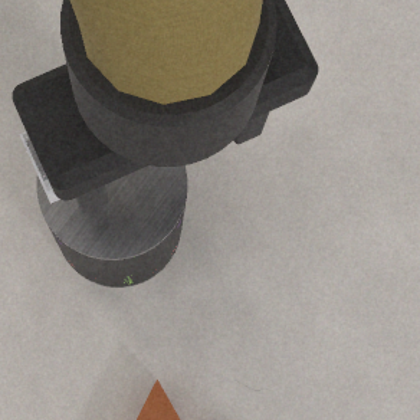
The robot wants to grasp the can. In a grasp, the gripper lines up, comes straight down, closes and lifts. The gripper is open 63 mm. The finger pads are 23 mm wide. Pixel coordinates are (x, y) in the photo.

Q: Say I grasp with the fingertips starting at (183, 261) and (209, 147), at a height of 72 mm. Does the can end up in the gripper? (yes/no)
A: no
